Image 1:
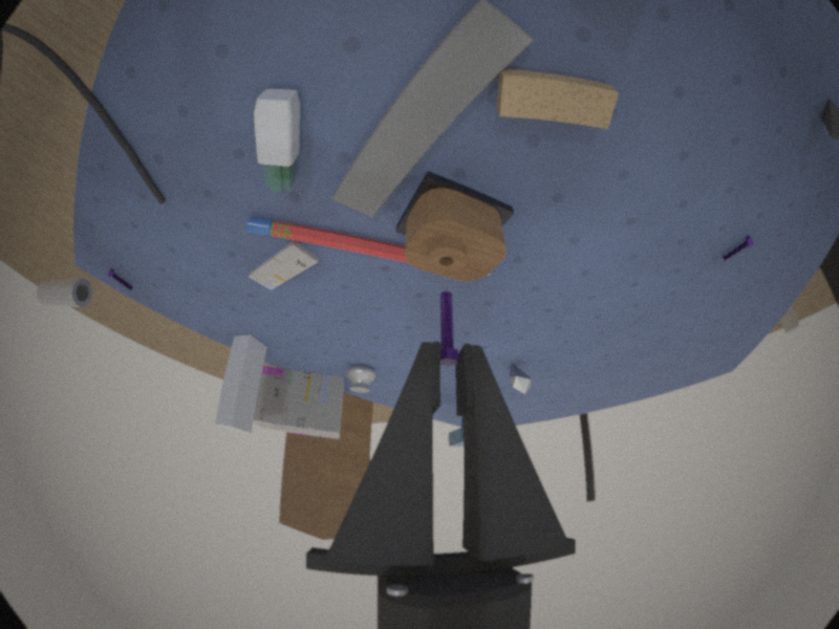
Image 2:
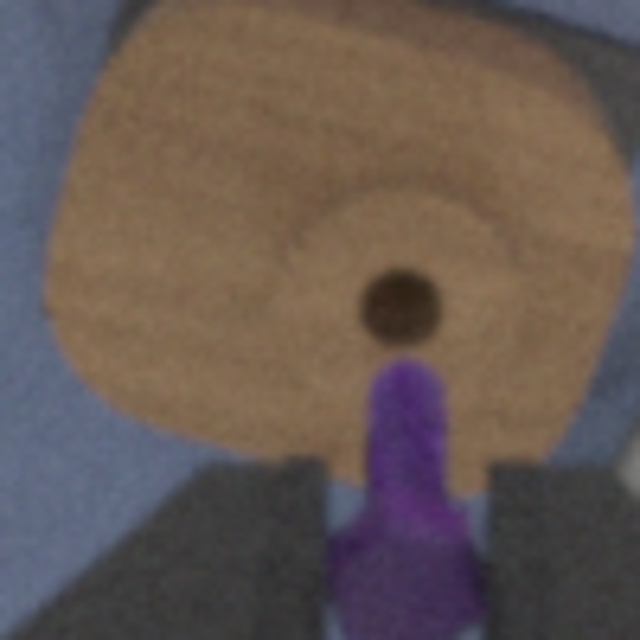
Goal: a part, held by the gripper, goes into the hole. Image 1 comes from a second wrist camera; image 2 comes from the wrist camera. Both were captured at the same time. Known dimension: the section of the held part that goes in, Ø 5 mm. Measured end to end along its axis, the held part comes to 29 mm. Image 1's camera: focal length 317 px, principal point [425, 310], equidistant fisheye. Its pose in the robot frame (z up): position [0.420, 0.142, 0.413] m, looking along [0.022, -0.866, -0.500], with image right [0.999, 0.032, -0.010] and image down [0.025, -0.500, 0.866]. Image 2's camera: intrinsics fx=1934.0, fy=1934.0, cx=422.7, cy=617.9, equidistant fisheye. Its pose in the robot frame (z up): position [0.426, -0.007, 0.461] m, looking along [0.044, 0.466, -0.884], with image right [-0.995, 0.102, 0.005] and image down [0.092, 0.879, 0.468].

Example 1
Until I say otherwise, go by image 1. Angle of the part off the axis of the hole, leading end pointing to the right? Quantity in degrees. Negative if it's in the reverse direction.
0
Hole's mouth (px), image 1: [446, 261]
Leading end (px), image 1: [446, 294]
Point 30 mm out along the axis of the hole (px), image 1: [448, 324]
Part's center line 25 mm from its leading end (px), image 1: [447, 353]
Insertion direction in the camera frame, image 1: [0.01, -0.87, 0.50]
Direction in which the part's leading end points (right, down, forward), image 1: [0.01, -0.87, 0.50]
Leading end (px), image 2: [407, 393]
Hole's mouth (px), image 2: [401, 309]
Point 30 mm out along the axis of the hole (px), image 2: [398, 475]
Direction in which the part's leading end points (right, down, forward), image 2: [-0.01, -0.47, 0.88]
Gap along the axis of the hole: 16.6 mm
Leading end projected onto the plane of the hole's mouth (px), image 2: [407, 310]
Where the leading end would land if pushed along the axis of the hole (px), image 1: [445, 261]
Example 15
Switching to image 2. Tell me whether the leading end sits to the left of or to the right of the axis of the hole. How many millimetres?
Right, 0.5 mm
